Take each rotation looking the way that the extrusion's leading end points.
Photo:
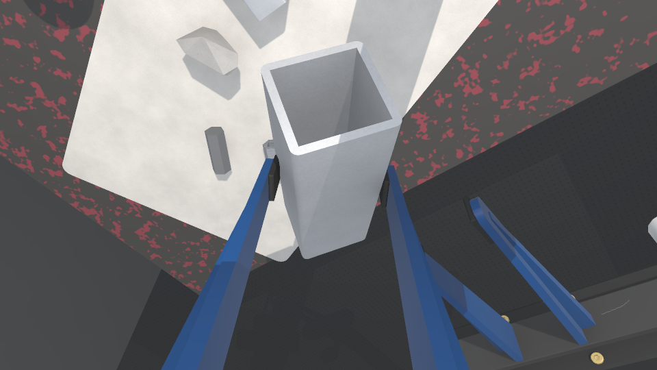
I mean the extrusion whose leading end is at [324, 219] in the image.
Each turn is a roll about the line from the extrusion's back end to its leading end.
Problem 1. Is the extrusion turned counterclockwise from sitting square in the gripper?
yes
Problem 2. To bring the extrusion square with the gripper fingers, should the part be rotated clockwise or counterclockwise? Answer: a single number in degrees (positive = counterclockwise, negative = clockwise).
-22
